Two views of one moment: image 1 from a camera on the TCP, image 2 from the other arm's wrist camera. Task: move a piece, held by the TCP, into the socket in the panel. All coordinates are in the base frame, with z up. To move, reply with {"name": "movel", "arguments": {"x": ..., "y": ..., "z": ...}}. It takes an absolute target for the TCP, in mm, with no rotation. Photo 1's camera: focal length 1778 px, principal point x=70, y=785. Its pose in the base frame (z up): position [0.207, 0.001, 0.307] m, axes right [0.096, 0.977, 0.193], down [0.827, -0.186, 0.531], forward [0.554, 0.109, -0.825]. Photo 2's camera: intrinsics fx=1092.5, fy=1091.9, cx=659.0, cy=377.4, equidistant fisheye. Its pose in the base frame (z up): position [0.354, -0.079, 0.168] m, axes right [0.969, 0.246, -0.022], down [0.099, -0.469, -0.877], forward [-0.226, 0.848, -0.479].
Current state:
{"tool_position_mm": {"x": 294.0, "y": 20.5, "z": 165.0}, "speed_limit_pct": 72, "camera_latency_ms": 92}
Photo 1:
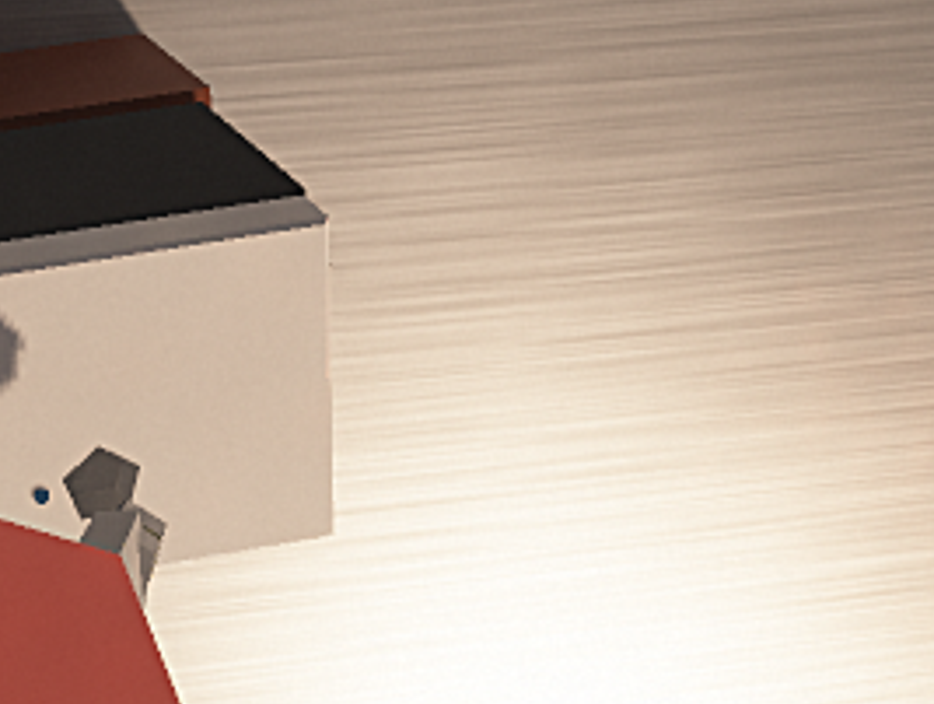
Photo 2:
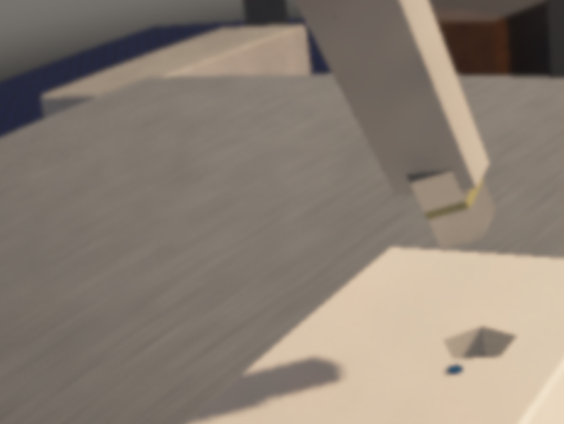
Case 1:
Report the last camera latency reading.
92 ms
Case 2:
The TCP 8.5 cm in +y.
{"name": "movel", "arguments": {"x": 294.0, "y": 105.5, "z": 165.0}}
